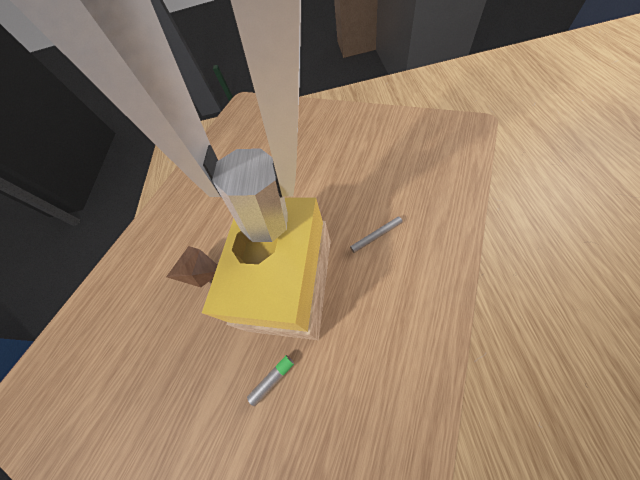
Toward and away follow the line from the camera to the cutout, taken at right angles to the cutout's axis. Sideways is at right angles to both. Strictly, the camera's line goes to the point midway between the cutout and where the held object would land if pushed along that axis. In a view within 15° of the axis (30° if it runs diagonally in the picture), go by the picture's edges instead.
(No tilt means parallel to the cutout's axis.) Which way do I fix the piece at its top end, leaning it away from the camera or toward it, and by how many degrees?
Away from the camera, 6°
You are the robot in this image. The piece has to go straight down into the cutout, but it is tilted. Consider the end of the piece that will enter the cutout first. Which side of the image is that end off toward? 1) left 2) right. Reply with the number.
1
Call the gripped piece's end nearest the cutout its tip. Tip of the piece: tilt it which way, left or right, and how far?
7° to the right
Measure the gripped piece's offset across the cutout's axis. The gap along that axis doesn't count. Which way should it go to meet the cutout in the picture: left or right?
Left
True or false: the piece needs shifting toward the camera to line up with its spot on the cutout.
True
